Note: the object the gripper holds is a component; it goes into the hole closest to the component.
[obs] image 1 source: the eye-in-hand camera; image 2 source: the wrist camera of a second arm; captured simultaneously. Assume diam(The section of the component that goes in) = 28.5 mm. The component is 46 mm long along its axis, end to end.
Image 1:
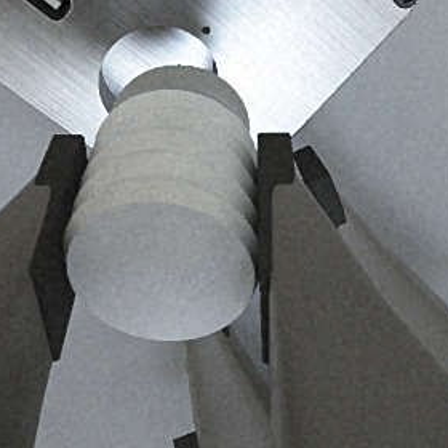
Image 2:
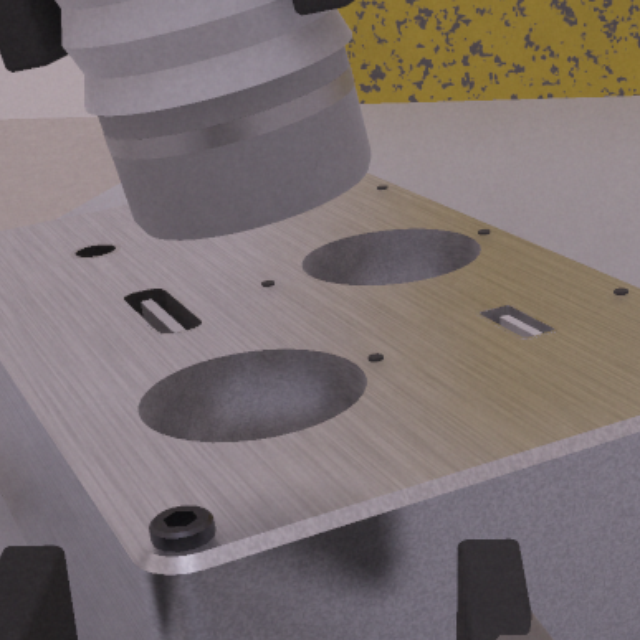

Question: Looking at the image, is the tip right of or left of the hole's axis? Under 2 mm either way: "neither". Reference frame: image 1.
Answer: Right
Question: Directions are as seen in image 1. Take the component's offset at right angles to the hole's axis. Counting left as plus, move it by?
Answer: 3.9 mm
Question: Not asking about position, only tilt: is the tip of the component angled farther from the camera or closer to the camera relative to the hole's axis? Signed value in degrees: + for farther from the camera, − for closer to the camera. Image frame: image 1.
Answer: -4
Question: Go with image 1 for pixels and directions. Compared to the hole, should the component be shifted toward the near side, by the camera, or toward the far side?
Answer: Toward the far side, 0.7 mm.
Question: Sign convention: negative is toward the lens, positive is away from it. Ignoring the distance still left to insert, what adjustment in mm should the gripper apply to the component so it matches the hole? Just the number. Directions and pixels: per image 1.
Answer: 0.7
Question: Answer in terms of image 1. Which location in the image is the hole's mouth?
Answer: [158, 83]
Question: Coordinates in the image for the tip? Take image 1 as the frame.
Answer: [180, 124]
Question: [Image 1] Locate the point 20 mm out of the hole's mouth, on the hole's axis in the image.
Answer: [161, 119]
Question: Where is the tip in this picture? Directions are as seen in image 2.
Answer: [255, 194]
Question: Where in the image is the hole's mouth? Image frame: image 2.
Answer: [252, 392]
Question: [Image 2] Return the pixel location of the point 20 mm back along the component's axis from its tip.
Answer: [203, 20]
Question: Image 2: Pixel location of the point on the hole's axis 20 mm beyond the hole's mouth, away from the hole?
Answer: [229, 238]
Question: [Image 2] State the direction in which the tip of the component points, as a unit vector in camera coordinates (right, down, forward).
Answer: [0.24, 0.85, 0.47]
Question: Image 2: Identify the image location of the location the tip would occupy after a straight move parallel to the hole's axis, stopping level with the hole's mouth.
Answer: [283, 391]
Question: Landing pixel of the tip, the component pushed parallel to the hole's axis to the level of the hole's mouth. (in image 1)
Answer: [174, 79]
